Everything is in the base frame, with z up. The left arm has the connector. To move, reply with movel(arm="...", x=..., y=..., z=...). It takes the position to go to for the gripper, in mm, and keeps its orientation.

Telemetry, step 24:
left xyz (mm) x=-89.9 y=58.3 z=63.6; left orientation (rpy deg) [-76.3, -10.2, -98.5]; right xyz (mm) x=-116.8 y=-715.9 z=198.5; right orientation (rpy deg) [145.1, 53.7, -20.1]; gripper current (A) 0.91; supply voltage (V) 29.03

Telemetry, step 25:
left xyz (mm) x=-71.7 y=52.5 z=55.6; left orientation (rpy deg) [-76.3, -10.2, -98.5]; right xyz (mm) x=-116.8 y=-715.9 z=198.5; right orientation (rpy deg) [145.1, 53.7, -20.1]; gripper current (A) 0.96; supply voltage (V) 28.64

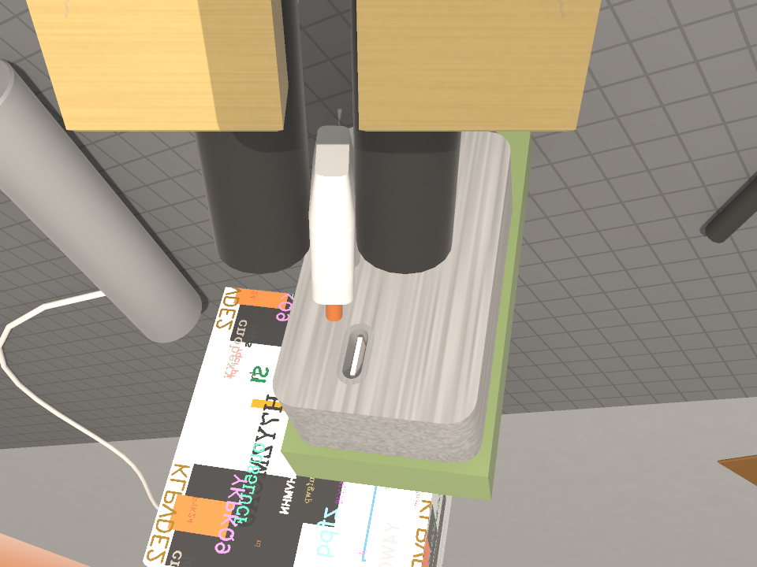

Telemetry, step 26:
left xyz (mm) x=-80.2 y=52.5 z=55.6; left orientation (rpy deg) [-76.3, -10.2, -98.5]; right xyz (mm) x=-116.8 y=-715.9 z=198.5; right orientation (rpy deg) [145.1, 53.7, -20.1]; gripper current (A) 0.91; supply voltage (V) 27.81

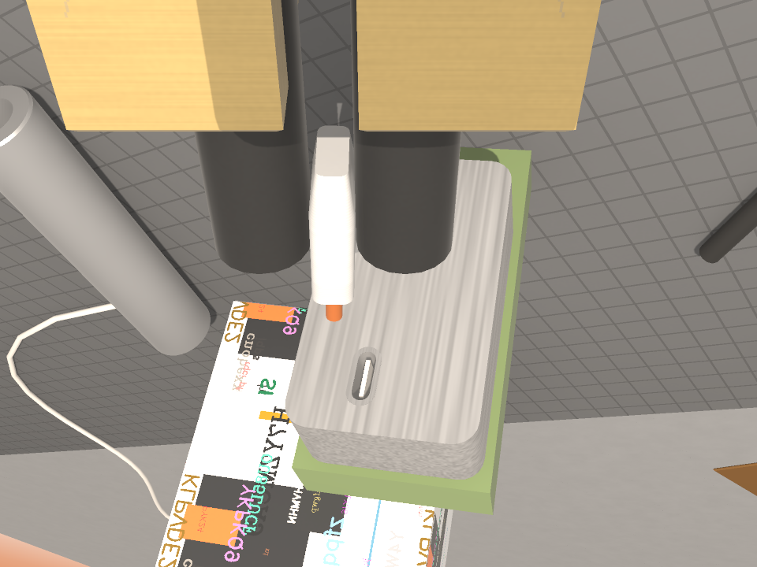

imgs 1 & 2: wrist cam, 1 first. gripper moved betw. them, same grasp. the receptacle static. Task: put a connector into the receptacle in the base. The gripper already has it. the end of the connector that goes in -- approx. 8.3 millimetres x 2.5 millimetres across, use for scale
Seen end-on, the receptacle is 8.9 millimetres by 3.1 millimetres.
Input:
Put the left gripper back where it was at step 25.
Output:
movel(arm="left", x=-71.7, y=52.5, z=55.6)

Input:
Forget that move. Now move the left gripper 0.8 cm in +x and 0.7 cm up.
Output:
movel(arm="left", x=-72.2, y=52.5, z=62.6)
